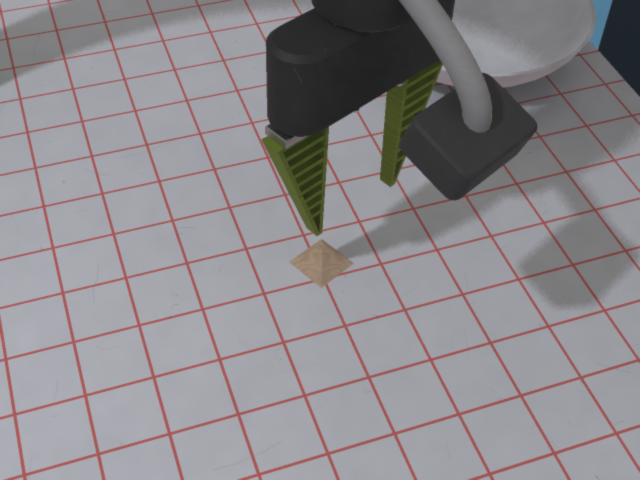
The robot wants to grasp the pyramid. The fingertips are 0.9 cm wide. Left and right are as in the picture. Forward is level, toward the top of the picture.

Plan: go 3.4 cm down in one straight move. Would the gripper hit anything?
Yes
